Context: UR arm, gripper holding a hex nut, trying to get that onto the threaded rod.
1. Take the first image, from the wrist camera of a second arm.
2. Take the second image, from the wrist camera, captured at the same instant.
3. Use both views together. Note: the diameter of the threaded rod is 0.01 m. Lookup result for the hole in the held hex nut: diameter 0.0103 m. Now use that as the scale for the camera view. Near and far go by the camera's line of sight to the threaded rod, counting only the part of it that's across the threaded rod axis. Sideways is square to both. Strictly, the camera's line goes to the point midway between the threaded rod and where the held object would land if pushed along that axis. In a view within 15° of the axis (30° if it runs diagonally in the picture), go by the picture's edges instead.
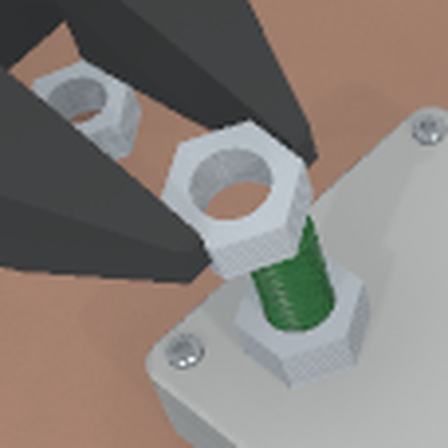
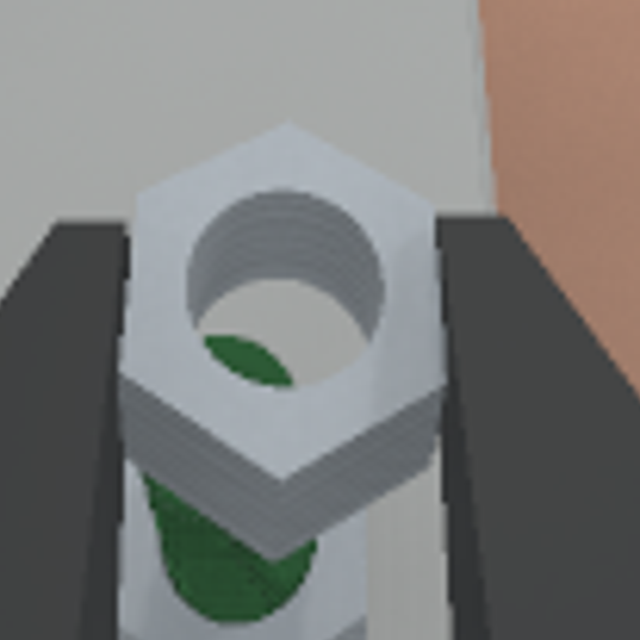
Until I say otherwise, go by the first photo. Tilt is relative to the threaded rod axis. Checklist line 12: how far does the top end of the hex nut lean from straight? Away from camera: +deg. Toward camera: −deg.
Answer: -8.2°
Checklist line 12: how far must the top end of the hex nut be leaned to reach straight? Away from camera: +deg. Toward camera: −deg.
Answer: 8.2°
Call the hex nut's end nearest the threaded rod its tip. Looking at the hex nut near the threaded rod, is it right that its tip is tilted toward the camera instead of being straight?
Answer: No
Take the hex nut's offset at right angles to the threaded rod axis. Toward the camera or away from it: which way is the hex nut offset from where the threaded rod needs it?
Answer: Toward
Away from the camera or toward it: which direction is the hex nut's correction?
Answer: Away from the camera.
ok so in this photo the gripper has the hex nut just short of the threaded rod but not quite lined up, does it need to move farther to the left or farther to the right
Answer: farther to the right
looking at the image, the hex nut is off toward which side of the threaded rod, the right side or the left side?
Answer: the left side
